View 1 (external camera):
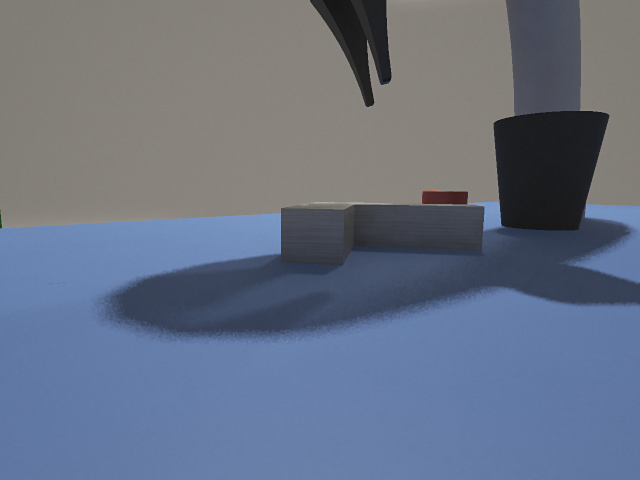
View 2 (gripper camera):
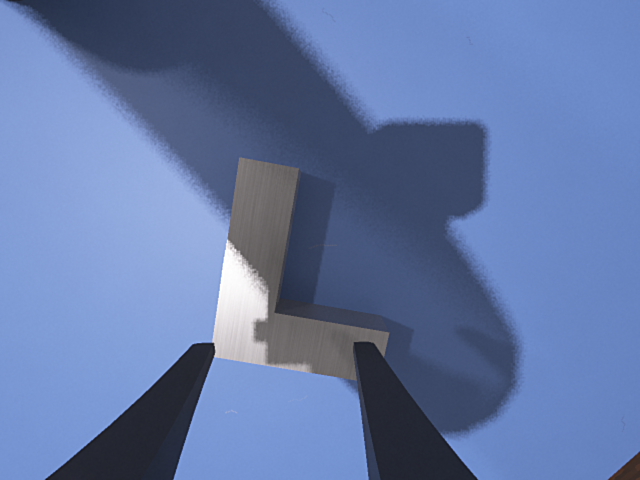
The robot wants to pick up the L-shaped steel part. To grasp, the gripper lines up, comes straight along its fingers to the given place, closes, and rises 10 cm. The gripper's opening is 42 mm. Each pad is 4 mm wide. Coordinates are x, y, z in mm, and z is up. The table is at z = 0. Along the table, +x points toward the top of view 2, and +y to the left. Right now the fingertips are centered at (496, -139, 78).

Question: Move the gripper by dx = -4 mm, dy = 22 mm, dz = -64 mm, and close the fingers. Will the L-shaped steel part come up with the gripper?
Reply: Yes
